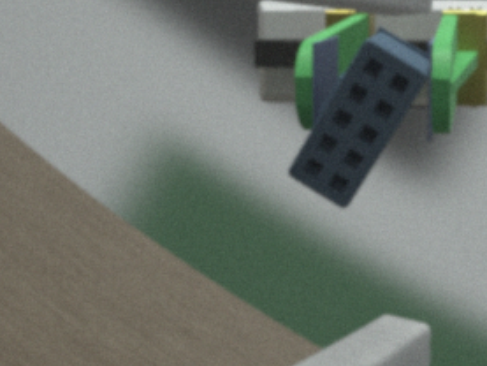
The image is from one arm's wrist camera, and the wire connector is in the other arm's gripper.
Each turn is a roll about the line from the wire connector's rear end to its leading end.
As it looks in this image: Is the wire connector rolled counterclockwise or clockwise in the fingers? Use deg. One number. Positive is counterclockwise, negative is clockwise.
-31
